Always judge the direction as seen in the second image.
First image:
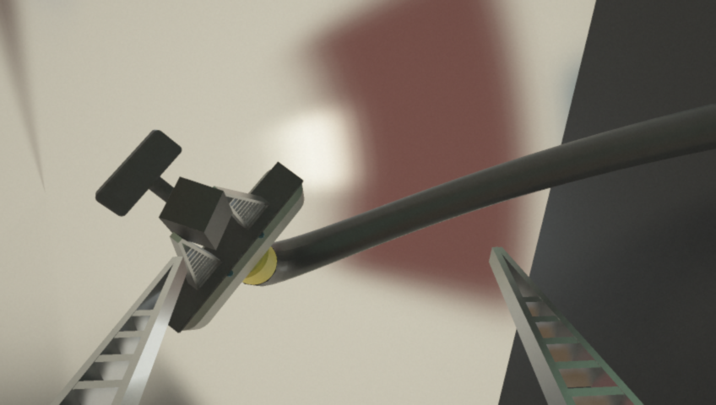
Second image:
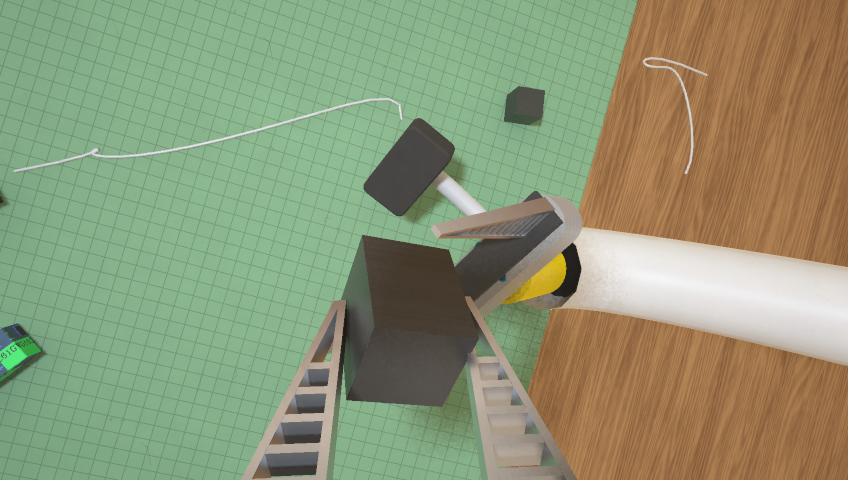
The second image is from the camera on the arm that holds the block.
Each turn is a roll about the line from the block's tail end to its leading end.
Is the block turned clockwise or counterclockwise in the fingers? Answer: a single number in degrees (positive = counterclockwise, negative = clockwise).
-18.7
